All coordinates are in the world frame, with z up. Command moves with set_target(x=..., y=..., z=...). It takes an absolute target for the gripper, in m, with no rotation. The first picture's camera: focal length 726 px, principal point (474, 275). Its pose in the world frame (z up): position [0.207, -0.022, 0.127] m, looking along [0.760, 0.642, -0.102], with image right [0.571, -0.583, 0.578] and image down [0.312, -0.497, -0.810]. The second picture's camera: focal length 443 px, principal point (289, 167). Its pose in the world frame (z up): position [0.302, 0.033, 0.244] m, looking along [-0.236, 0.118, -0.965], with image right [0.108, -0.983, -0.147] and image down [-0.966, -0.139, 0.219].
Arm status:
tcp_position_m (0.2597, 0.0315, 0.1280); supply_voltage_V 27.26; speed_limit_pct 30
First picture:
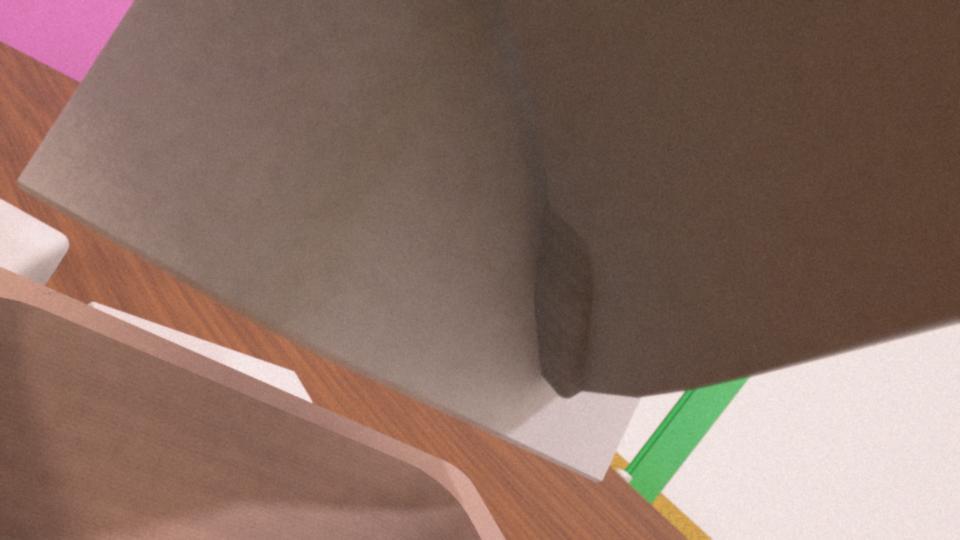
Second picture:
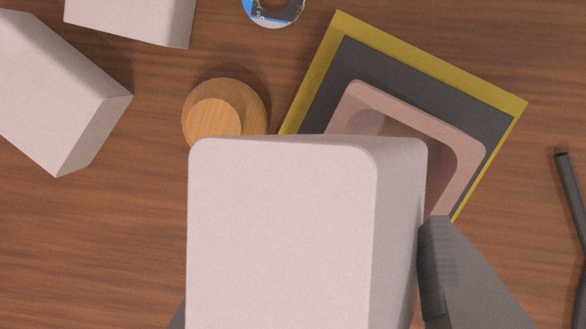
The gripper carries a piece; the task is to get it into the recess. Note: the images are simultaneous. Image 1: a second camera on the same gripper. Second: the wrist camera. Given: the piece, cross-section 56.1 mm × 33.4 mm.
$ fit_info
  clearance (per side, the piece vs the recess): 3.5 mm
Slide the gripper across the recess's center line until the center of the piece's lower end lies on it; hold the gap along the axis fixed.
set_target(x=0.2602, y=0.0313, z=0.1280)
